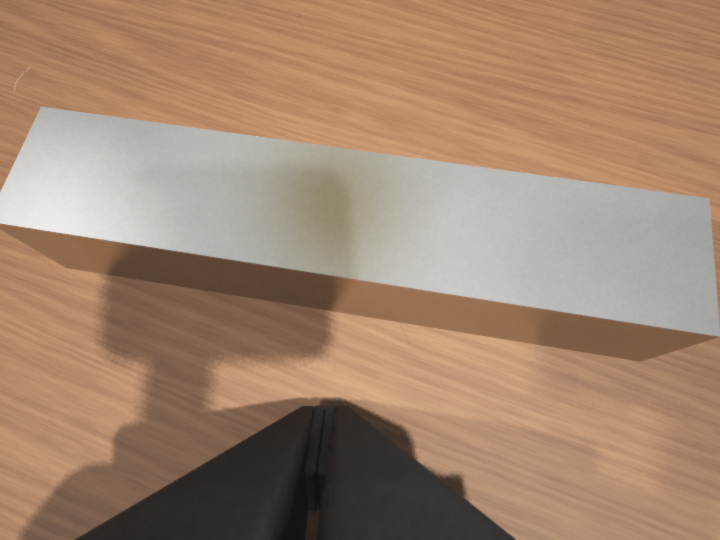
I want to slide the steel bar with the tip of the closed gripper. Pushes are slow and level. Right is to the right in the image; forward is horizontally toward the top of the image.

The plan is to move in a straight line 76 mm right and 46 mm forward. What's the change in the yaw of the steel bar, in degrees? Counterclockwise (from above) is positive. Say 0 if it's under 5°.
18
